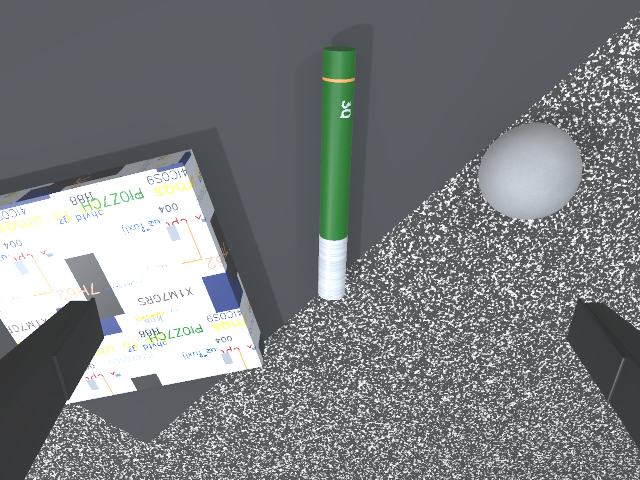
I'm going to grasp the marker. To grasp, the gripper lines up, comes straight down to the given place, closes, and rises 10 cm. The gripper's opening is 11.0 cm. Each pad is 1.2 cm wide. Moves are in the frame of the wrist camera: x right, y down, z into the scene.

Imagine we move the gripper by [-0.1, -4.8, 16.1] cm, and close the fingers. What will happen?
It's held firmly, and lifts cleanly.

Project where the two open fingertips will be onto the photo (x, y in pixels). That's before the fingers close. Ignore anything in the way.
[224, 185] and [426, 186]

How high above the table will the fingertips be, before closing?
0.7 cm

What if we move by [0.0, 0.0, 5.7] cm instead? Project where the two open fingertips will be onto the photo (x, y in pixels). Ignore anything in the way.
[171, 292] and [490, 293]

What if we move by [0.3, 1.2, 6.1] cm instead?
[183, 326] and [496, 327]

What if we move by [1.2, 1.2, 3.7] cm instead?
[191, 339] and [551, 339]
